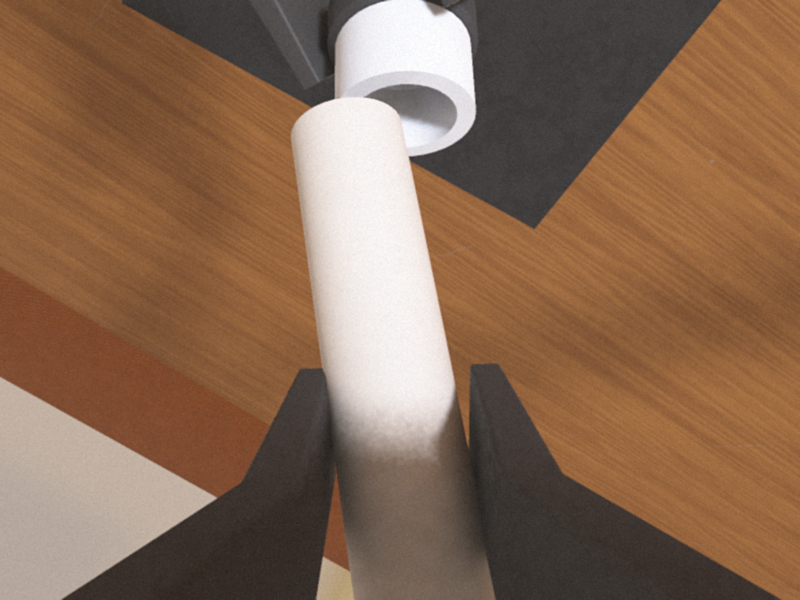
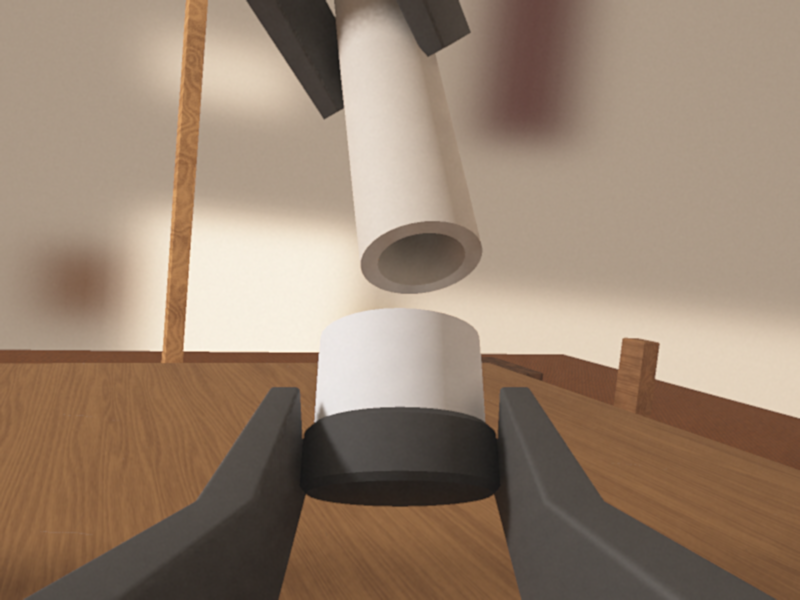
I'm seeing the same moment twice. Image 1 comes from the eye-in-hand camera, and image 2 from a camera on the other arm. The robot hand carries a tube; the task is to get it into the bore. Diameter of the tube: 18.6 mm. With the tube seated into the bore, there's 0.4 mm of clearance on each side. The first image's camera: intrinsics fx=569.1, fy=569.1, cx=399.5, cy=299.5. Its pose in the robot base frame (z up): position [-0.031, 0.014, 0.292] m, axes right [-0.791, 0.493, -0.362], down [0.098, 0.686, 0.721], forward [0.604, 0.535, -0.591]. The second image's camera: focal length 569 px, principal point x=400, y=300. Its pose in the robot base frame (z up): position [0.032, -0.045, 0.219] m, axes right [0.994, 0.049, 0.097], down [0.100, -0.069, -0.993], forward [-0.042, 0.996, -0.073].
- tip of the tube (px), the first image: x=347, y=133
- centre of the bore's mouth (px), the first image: x=405, y=118
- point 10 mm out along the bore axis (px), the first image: x=406, y=166
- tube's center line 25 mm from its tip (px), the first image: x=370, y=271
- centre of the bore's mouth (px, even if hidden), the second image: x=400, y=342
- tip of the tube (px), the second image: x=421, y=260
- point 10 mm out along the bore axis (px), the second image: x=400, y=288
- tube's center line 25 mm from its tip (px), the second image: x=401, y=144
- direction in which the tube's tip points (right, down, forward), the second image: [0.12, 0.85, -0.52]
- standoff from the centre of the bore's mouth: 8 mm
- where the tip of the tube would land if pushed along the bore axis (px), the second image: x=422, y=310
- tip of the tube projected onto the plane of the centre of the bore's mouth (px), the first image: x=347, y=92

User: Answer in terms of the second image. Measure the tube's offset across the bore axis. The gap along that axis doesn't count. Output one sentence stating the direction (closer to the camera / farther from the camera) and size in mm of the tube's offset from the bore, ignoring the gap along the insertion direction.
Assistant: The tube is 12 mm closer to the camera.

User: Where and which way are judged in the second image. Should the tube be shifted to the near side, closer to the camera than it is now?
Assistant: No

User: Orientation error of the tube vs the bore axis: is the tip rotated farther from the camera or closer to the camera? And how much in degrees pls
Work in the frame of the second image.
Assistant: 5.0° closer

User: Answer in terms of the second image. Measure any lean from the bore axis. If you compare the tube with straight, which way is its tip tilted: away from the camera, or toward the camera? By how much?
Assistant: Toward the camera, 5.0 degrees

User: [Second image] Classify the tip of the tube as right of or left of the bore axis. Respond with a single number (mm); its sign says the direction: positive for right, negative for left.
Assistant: 4

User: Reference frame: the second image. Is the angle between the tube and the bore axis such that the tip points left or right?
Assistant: right

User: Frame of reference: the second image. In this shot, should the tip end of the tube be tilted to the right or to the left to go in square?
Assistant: It should be tilted to the left.
